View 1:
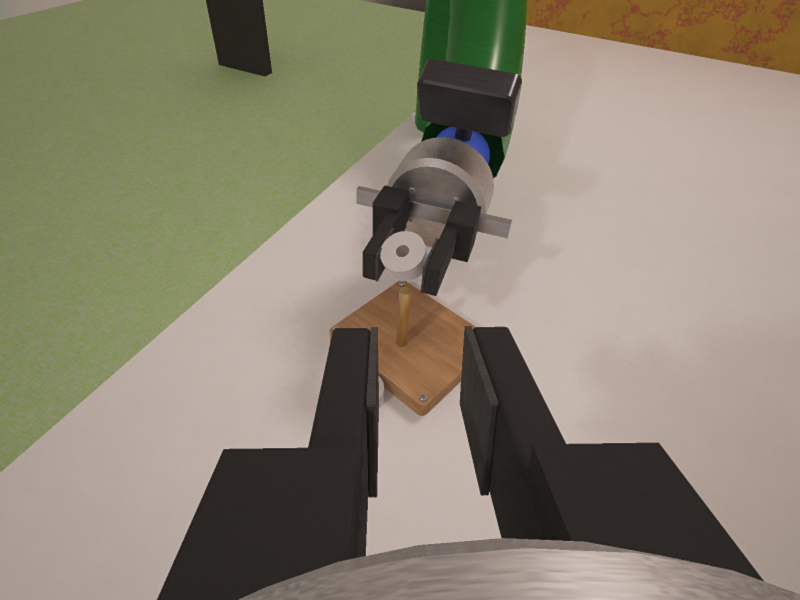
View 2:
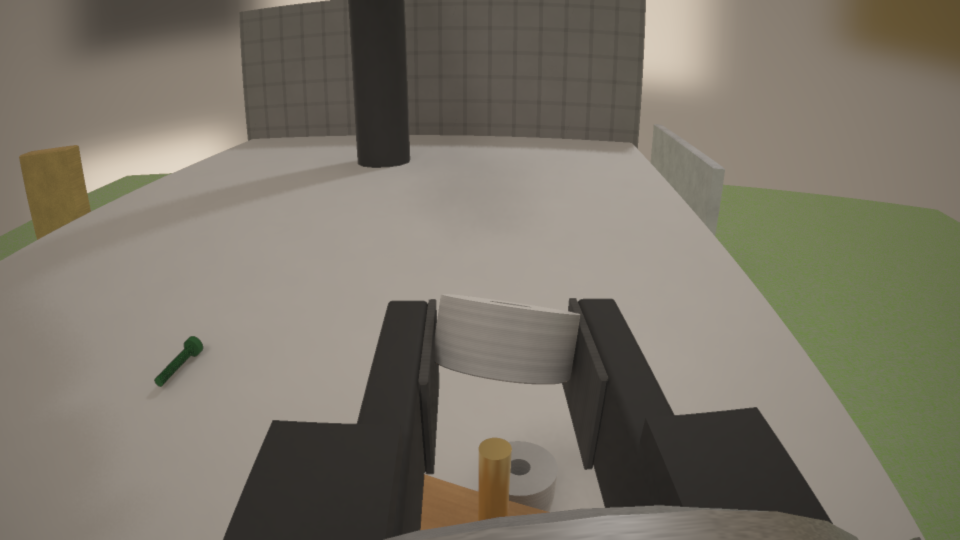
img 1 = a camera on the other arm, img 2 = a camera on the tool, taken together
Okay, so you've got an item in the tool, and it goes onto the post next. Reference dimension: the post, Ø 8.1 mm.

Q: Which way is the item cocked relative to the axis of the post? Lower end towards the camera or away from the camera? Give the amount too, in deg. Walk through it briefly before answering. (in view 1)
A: Lower end at (407, 261)
10 mm back along its center line: (403, 254)
If it were straight, that would be at (408, 249)
The difference has a component of 3.5 px towards the camera
At about 0.96 px/mm, that's 3.5 / 0.96 = 3.6 mm
Its top leans asin(3.6 / 10) = 21° that way, so its lower end points away from the camera
Answer: Away, 21 degrees
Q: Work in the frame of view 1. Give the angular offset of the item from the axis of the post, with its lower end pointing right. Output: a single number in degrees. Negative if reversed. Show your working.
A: Lower end at (407, 261)
10 mm back along its center line: (403, 254)
If it were straight, that would be at (408, 249)
The difference has a component of 3.9 px left
At about 1.54 px/mm, that's 3.9 / 1.54 = 2.5 mm
Its top leans asin(2.5 / 10) = 14° that way, so its lower end points right
Answer: +14
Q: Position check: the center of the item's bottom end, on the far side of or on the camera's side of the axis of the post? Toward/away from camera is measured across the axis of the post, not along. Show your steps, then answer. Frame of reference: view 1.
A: View 1: lower end at (407, 261), post at (405, 290)
View 2: lower end at (500, 368), post at (495, 448)
Let g be the gap along the axis, d the offset away from view 1's camera, and s the offset to the right in view 1
s ≈ -0.1 mm
In view 1 it looks 19.6 mm out along the axis: 0.73 g + 0.68 d = 19.6
In view 2 it looks 17.0 mm out along the axis: 0.73 g - 0.65 d - 0.22 s = 17.0
Solving: g = 25.0 mm, d = 2.0 mm
Answer: Far side
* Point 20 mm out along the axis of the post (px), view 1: (406, 269)
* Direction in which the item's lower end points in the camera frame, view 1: [0.23, 0.40, 0.88]
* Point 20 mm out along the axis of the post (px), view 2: (497, 383)
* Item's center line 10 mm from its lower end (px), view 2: (507, 322)
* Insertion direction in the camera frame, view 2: [0.00, 0.91, 0.41]
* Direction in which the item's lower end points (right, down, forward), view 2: [-0.15, 0.99, -0.02]
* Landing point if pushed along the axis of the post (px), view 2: (498, 453)
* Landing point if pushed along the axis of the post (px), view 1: (405, 288)
